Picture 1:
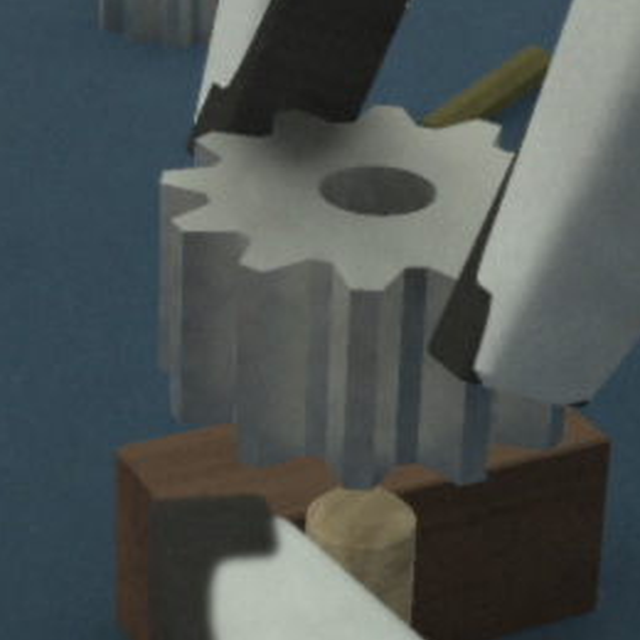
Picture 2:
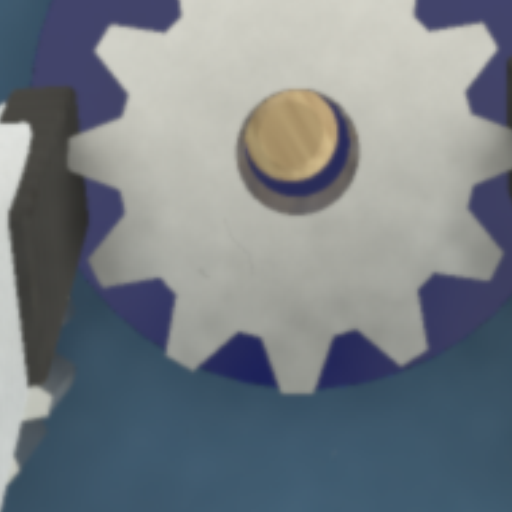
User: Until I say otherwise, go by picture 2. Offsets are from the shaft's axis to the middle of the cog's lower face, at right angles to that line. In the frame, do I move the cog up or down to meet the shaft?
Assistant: up

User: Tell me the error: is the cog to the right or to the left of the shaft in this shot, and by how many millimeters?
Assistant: To the right, 0.9 millimeters

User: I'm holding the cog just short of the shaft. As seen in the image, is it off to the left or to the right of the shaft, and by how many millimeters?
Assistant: To the right, 0.9 mm

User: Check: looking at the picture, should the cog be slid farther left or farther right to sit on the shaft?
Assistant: Farther left
